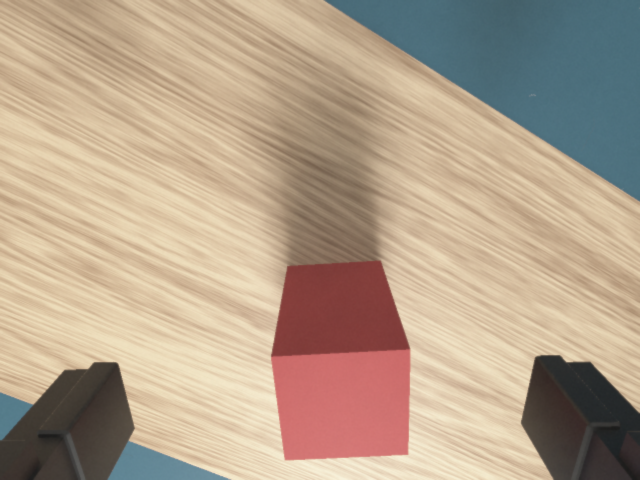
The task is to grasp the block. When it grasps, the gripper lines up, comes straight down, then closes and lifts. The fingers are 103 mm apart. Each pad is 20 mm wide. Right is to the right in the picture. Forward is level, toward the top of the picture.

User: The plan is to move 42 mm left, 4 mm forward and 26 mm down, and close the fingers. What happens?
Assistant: A finger hits the block on the way in.
